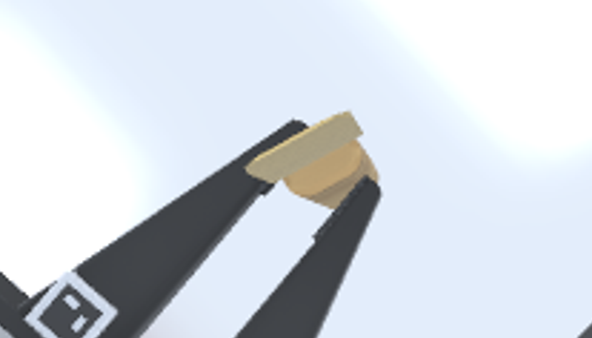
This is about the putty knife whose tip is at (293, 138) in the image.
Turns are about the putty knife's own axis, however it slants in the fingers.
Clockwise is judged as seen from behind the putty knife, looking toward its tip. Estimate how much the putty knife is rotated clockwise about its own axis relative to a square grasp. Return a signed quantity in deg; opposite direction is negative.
-21

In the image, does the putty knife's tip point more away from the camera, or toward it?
Toward
